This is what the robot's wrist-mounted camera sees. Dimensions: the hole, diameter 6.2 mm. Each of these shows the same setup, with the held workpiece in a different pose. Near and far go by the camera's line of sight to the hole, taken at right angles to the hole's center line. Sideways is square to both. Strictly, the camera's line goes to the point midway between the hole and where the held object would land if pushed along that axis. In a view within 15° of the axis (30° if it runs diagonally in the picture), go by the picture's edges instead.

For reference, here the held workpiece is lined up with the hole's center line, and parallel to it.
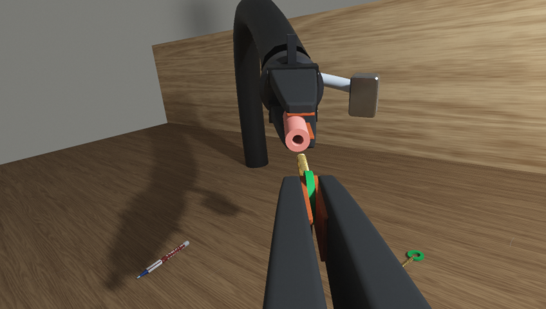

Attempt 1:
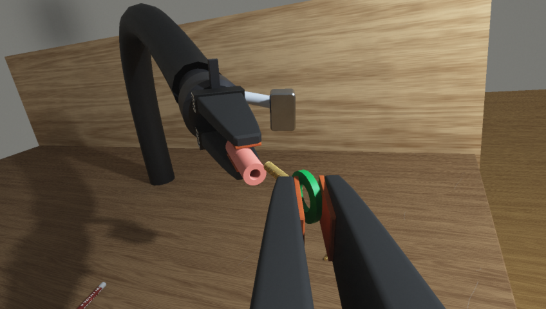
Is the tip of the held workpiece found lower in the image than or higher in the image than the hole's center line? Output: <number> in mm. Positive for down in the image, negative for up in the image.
-16.7
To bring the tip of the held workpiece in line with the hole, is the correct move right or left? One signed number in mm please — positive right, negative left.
0.5
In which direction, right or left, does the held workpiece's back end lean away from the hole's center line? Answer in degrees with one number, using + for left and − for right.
-4
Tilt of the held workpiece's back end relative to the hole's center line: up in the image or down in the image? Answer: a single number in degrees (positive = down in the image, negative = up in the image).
-5

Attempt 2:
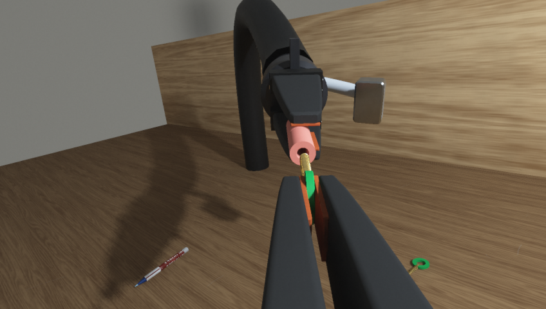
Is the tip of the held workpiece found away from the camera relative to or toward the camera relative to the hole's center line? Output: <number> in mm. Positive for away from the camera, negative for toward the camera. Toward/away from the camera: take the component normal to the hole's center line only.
-2.4
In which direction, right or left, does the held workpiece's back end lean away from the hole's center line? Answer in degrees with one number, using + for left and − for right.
2

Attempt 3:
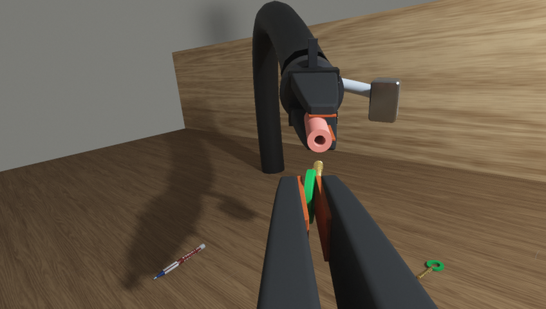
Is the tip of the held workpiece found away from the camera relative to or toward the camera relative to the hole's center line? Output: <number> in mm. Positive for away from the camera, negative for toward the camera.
2.9
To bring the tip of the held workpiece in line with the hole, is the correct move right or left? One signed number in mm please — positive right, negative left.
3.4
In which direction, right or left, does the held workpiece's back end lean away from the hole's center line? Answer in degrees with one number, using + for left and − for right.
8
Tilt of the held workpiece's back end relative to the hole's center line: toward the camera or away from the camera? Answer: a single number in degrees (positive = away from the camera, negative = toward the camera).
-7

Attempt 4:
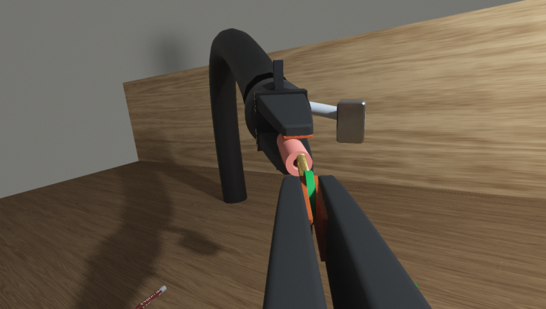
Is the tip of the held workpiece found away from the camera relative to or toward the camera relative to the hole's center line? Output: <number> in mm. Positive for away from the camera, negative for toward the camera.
-4.6
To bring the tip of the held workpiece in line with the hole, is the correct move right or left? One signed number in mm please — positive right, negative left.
-2.4
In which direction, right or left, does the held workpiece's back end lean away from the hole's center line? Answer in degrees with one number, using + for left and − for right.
7
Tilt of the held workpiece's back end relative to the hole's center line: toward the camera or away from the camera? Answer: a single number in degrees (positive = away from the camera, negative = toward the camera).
3

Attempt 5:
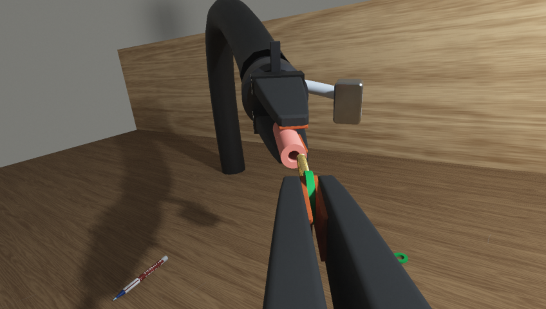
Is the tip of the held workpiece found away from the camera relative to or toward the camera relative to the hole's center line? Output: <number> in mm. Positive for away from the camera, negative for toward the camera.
-2.8
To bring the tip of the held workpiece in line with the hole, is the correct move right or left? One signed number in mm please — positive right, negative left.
-3.2
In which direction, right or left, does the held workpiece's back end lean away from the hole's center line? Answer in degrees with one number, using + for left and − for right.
5
